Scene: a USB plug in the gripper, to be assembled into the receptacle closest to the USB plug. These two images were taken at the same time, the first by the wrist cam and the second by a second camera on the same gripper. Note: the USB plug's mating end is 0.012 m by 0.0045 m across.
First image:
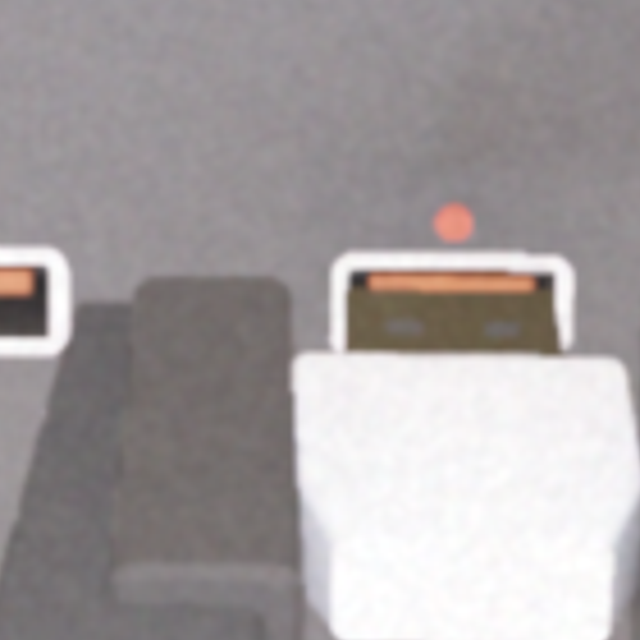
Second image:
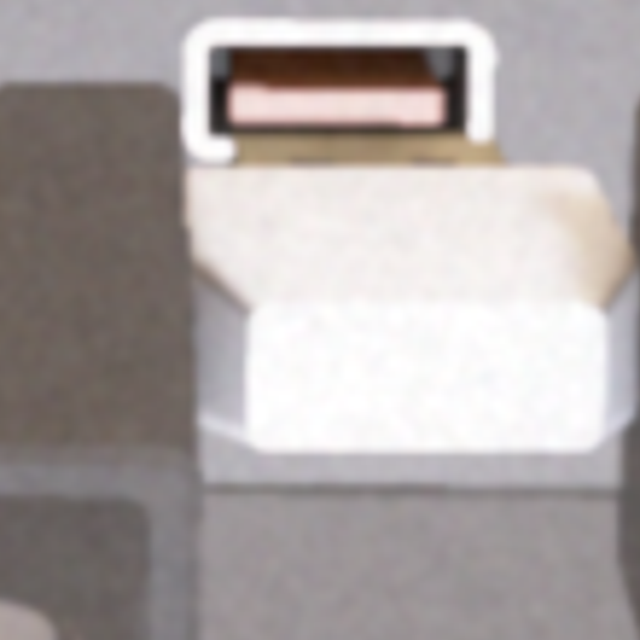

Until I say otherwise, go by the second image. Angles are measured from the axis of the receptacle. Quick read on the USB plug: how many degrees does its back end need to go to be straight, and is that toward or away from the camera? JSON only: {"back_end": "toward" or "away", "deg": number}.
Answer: {"back_end": "away", "deg": 3}
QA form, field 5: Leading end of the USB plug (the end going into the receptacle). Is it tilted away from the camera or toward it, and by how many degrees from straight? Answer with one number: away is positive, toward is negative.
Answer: 3°
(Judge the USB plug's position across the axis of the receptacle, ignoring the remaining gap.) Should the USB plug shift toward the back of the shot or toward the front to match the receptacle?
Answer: Toward the front
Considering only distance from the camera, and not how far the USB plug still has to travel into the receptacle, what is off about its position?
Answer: It is too far from the camera
